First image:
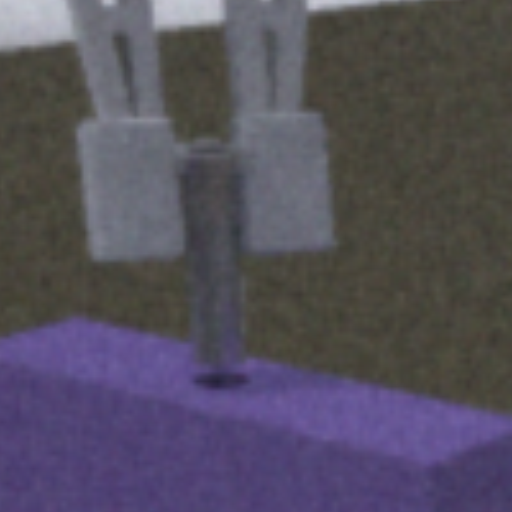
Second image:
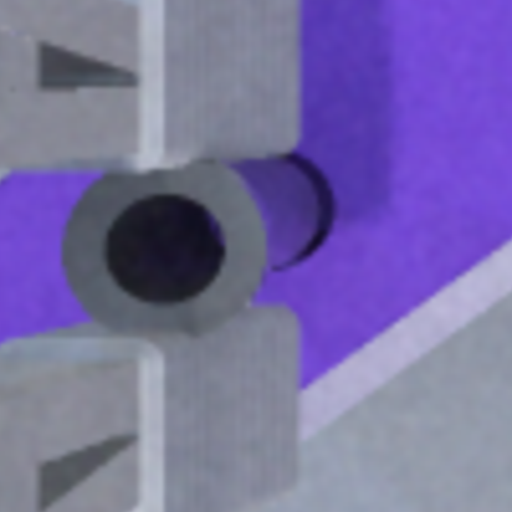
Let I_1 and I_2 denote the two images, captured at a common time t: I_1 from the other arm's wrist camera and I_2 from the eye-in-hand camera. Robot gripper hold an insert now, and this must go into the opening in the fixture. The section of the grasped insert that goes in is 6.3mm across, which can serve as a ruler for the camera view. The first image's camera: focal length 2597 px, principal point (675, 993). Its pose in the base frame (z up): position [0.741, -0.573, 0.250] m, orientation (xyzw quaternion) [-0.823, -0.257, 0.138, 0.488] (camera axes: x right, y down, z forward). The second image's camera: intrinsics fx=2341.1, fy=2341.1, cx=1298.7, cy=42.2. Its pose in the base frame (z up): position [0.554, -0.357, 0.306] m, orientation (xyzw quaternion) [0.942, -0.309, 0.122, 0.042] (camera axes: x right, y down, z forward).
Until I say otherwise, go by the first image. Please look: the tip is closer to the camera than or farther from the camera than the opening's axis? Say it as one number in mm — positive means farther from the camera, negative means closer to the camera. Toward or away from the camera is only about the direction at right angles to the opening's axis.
0.2
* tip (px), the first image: (219, 360)
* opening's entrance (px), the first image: (220, 380)
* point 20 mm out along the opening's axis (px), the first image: (209, 206)
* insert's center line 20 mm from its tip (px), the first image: (208, 184)
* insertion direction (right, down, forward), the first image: [-0.02, 0.87, 0.49]
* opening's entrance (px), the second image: (269, 209)
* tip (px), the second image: (257, 212)
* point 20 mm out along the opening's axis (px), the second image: (198, 239)
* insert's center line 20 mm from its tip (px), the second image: (183, 242)
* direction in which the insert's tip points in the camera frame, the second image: [-0.26, 0.00, 0.97]
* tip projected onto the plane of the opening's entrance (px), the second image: (264, 209)
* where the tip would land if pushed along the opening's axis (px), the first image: (220, 379)
